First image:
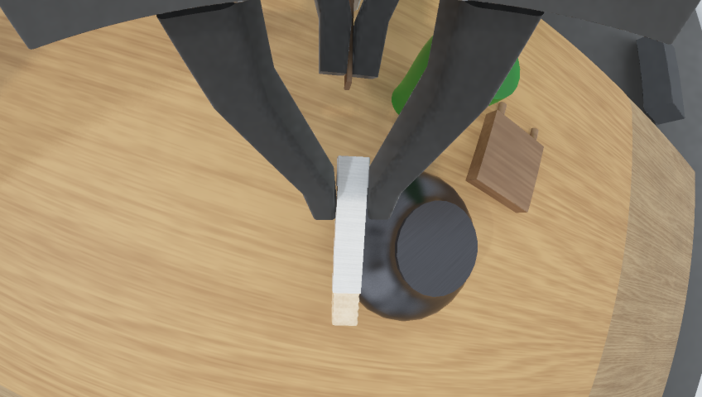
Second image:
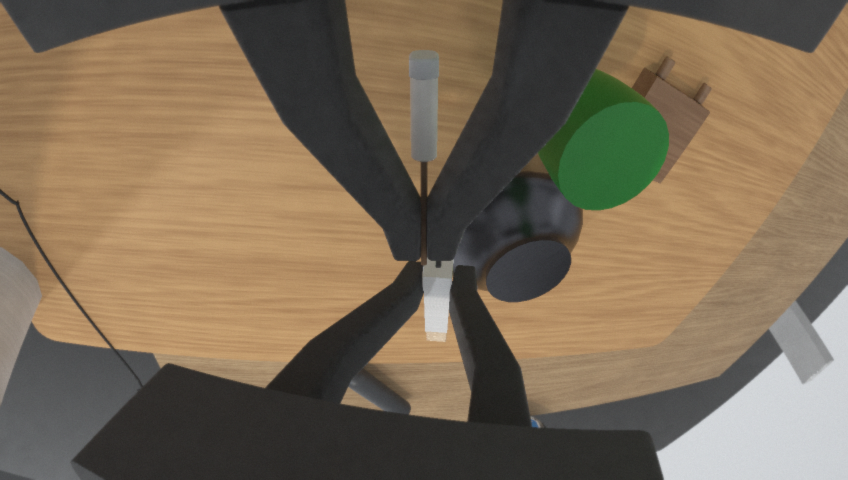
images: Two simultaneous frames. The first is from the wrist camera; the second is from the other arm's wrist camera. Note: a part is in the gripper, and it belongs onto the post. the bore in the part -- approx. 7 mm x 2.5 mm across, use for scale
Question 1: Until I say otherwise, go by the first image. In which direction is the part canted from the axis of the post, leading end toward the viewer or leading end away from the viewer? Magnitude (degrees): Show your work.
If it were straight, the part would be seen about 72° from end-on
It's seen about 89° from end-on
Its back end leans 89 - 72 = 17° away from the viewer, so its leading end points toward the viewer
=> toward, 17°
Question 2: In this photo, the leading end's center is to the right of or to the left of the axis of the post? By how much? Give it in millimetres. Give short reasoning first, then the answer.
Leading end at [352, 156], post at [347, 85]
Gap along the axis ≈ 19.0 mm
Pushed straight on, it lands at [353, 112]
Its miss has a component of 6.7 px to the right
Scale that way ≈ 2.63 px/mm
Offset = 6.7 / 2.63 = 2.5 mm
=> right, 2.5 mm
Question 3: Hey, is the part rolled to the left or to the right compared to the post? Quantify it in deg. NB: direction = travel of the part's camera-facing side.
left, 6°
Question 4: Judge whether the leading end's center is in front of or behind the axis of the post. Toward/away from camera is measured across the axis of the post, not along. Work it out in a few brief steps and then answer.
The first image: leading end at [352, 156], post at [347, 85]
The second image: leading end at [438, 260], post at [424, 259]
Let g be the gap along the axis, d the offset away from the first image's camera, and s the offset to the right in the first image
s ≈ 2.5 mm
In the first image it looks 27.6 mm out along the axis: 0.87 g + 0.49 d - 0.01 s = 27.6
In the second image it looks 0.7 mm out along the axis: 0.77 g - 0.63 d + 0.1 s = 0.7
Solving: g = 19.0 mm, d = 22.6 mm
=> behind
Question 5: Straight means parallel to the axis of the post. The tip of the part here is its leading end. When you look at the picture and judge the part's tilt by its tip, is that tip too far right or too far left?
The tip is too far right.
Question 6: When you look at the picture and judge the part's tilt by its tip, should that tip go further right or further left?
The tip should go further left.
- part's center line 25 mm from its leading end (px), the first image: [349, 219]
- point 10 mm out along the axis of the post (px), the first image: [347, 111]
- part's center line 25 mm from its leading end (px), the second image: [438, 290]
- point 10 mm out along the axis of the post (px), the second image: [424, 280]
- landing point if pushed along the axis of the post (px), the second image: [439, 222]
